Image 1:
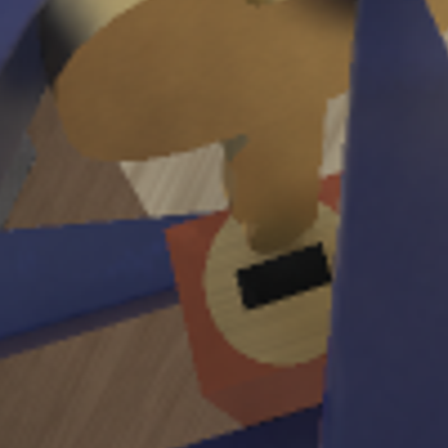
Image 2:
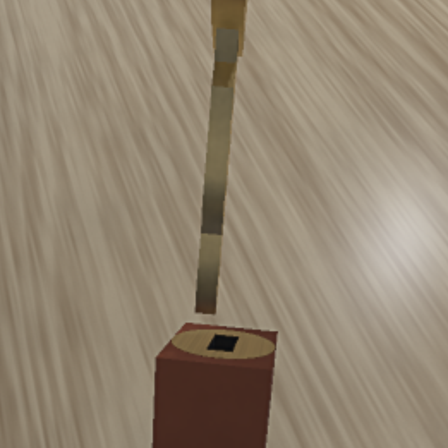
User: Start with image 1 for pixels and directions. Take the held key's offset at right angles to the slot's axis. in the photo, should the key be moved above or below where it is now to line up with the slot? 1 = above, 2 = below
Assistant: 2

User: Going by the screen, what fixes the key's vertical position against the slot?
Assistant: Bring it lower

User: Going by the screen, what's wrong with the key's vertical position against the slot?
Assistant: It's high

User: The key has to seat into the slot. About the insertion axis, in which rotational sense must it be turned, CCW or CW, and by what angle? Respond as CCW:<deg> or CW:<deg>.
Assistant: CW:6

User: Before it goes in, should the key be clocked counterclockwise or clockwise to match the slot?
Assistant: clockwise

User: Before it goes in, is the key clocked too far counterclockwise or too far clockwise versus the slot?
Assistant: counterclockwise

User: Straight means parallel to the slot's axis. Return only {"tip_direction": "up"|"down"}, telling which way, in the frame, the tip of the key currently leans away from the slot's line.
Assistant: {"tip_direction": "down"}

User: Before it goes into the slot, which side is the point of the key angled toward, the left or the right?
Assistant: It's angled toward the left.

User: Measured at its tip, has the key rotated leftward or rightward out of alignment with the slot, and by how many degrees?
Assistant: Leftward, 9°

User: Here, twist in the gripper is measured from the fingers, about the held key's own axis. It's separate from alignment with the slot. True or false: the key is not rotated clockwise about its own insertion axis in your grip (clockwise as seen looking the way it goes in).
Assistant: True
